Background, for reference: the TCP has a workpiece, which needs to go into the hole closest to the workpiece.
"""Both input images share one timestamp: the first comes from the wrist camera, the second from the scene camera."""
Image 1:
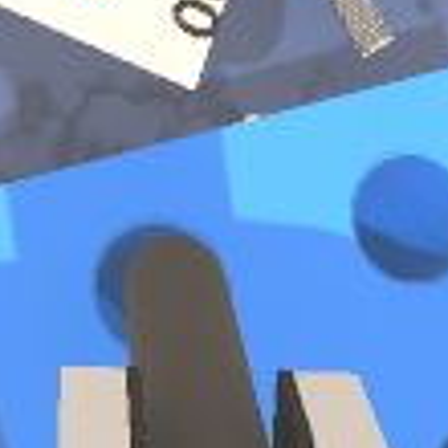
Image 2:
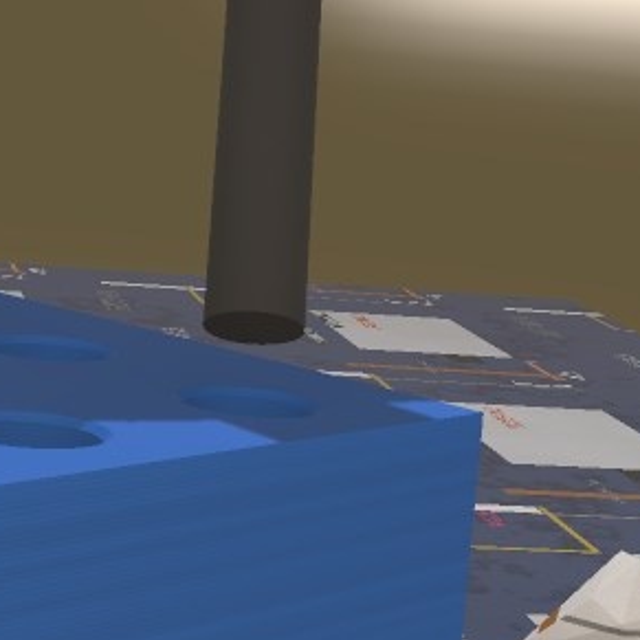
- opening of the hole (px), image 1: (162, 287)
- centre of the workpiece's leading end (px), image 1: (175, 287)
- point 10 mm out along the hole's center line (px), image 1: (189, 269)
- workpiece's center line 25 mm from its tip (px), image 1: (186, 353)
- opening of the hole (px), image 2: (248, 401)
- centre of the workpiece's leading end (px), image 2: (253, 328)
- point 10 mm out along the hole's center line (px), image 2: (257, 302)
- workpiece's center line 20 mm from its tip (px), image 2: (265, 146)
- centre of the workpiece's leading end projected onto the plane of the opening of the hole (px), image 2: (247, 398)
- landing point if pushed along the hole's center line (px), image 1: (156, 300)

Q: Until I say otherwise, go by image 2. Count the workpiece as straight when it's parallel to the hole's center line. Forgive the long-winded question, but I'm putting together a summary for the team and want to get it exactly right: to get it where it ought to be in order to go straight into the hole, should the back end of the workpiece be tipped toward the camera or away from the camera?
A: Toward

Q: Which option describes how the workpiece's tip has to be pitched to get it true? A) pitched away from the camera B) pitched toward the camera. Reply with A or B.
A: A

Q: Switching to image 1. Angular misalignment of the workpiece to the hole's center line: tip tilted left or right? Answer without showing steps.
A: right

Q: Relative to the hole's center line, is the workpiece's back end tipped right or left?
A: left

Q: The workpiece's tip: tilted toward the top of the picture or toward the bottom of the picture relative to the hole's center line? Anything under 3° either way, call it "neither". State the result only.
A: up

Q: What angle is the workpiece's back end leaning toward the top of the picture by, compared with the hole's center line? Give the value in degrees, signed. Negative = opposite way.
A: -24
